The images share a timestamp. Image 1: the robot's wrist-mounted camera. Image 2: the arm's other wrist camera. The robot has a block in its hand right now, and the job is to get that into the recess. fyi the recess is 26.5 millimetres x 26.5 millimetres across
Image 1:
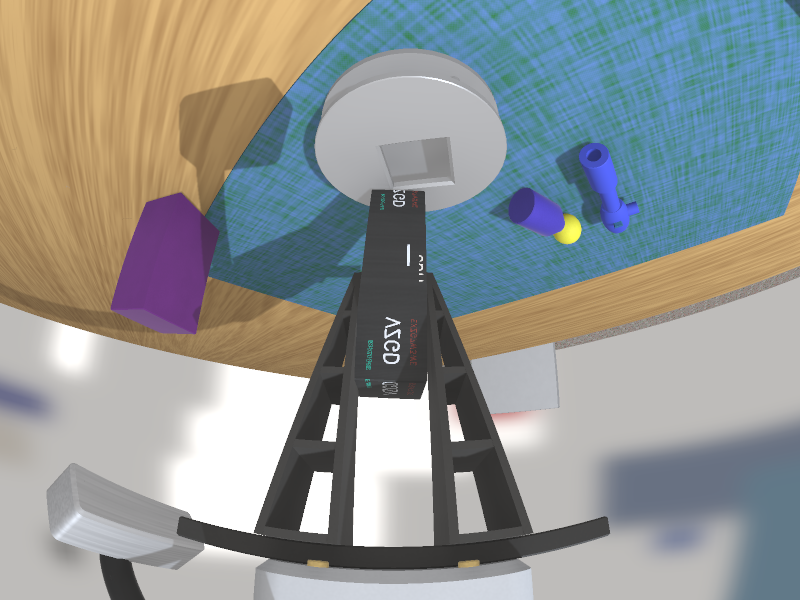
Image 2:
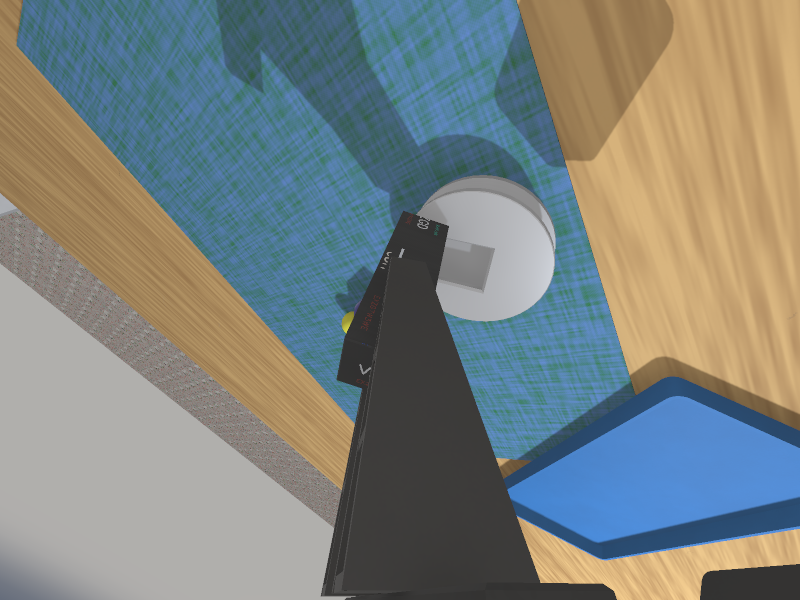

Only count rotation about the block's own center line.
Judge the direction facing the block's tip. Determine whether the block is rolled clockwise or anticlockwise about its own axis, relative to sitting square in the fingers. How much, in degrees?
0°
